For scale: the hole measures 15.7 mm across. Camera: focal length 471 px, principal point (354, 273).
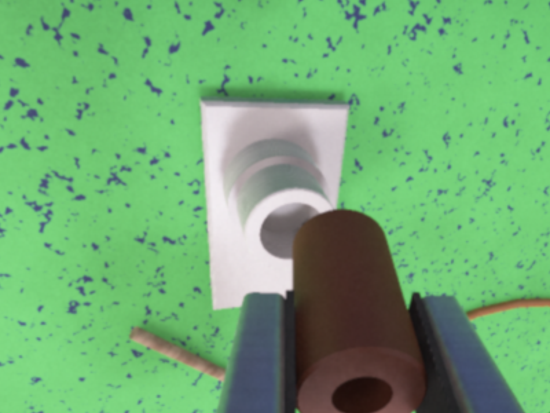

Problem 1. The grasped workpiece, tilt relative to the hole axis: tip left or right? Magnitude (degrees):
Right, 12.0°

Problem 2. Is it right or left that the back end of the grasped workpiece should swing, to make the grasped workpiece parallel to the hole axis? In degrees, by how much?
Right, 12.0°

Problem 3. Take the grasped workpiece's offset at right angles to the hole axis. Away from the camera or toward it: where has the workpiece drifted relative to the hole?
Toward it

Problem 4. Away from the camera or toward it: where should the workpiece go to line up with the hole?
Away from it

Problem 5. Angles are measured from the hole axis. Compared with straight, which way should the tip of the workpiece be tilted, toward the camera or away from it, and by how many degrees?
Toward the camera, 4.7°

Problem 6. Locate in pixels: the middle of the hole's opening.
(292, 232)

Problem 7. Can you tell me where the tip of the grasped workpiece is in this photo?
(340, 250)

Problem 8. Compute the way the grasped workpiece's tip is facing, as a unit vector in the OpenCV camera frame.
[-0.11, -0.62, 0.78]

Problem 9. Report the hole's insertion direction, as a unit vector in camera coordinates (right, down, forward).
[-0.33, -0.59, 0.73]

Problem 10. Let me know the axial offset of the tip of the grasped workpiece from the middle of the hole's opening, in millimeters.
33.9 mm

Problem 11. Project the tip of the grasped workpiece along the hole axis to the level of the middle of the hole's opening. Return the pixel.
(291, 161)

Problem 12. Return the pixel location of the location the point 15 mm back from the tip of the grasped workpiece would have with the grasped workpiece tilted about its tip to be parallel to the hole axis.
(374, 312)
